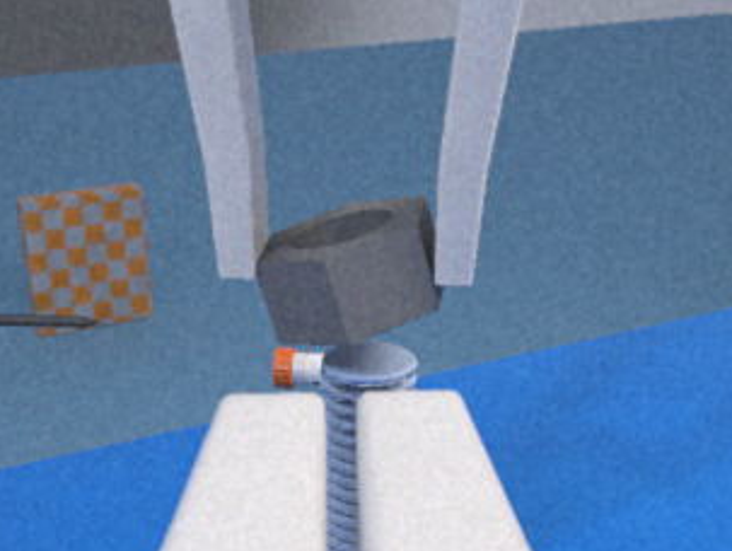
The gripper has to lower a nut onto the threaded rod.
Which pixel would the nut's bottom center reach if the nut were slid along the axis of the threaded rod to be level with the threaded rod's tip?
(364, 357)
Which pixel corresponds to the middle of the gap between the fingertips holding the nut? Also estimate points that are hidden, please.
(348, 266)
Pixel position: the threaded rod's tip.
(368, 358)
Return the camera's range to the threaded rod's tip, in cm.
28.7 cm
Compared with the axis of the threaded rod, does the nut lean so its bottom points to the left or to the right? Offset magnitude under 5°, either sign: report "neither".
Right
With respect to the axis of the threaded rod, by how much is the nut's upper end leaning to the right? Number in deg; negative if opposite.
-16
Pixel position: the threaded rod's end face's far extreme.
(368, 341)
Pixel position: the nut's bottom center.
(364, 310)
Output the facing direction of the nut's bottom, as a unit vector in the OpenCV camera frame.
[0.28, 0.86, 0.42]
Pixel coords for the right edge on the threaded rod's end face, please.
(413, 358)
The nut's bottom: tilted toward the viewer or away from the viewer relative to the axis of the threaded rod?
Toward
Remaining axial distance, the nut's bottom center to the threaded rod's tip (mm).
12.0 mm
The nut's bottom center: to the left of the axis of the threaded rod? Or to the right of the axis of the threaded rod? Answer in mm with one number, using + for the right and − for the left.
-1.1
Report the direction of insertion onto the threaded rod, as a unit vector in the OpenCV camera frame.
[0.01, 0.88, 0.47]
